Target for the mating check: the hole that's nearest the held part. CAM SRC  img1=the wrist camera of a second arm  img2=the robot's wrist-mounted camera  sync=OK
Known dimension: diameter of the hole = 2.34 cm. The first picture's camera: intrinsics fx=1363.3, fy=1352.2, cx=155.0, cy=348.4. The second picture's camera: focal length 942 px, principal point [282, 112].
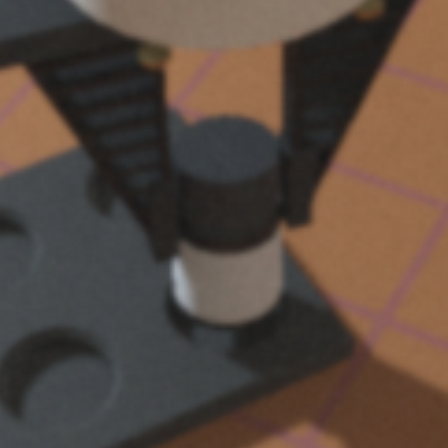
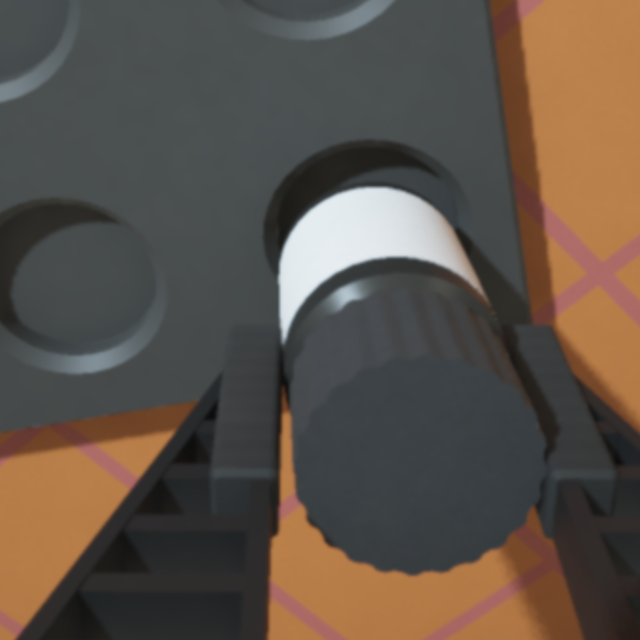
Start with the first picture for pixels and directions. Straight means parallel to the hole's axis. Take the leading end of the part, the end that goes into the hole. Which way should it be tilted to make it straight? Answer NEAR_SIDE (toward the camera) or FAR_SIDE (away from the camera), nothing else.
FAR_SIDE
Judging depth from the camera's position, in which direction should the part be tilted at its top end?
Toward the camera's position
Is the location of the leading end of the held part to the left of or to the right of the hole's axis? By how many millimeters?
0 mm
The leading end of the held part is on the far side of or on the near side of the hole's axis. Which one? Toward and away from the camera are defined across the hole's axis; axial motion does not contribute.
near side
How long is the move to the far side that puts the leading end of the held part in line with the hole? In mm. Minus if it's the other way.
2
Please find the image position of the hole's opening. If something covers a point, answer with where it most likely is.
[226, 303]
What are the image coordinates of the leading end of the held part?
[228, 300]
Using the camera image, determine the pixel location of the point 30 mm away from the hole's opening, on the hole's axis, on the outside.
[224, 210]
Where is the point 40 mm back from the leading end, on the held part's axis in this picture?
[225, 154]
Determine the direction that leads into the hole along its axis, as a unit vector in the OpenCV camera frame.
[0.05, 0.59, 0.81]
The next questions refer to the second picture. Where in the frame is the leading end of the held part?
[368, 259]
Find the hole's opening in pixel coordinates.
[368, 236]
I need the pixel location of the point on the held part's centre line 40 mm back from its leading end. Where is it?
[417, 457]
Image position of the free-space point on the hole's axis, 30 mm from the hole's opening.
[388, 386]
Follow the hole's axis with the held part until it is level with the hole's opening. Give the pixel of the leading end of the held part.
[366, 247]
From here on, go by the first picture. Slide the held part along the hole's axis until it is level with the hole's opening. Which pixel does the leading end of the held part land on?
[228, 308]
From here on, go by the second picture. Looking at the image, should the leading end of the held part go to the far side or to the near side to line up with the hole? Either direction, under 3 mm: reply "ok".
ok
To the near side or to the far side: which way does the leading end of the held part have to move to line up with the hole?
near side
